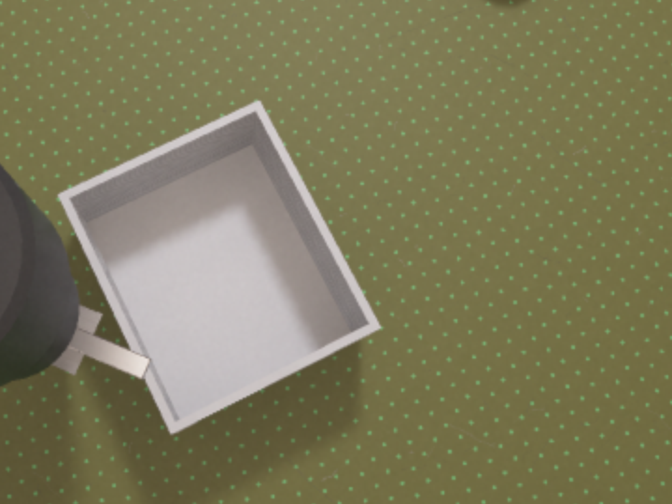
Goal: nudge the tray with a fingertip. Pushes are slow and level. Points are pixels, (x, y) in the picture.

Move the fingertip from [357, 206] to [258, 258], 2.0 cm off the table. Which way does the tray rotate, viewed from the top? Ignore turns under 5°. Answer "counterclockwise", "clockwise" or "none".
none
